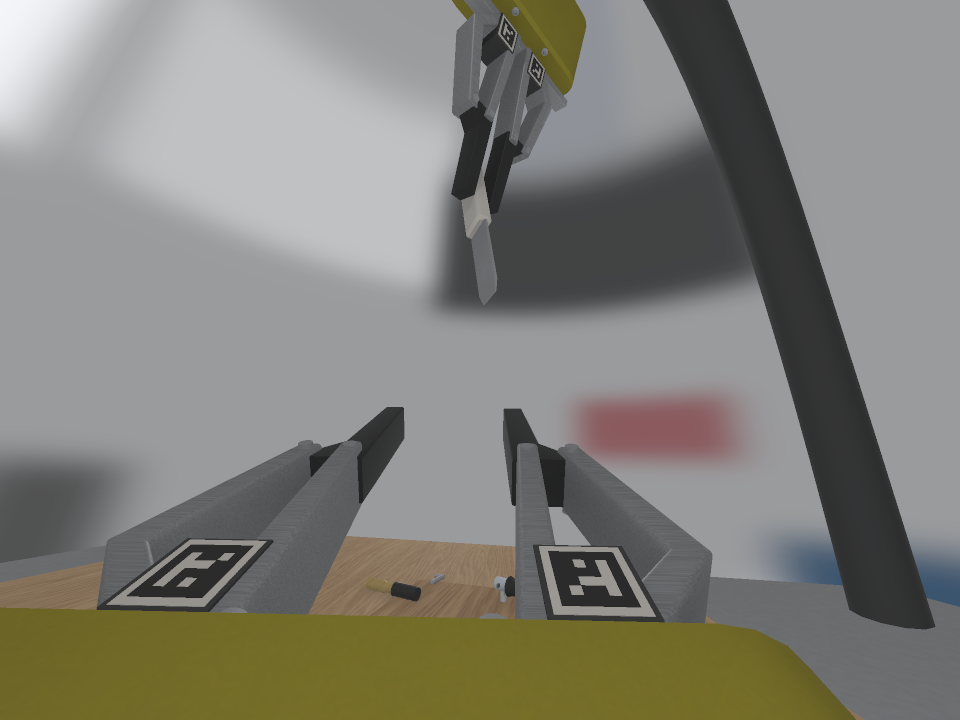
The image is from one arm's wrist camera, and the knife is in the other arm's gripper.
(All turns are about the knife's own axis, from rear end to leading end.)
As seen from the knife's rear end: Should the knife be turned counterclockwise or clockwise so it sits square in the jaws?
Counterclockwise
